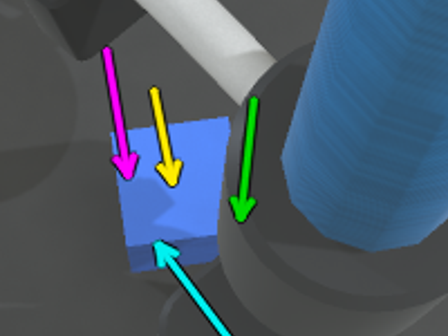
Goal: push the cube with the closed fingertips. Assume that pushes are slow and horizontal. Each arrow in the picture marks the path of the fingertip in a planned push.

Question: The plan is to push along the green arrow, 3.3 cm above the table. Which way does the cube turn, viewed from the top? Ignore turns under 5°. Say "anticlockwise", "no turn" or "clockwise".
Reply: clockwise
